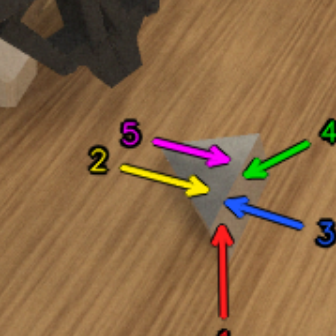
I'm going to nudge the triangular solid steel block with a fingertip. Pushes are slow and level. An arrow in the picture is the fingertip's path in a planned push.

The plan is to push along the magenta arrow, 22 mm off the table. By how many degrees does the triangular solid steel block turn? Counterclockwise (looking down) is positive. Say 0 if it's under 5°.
-17
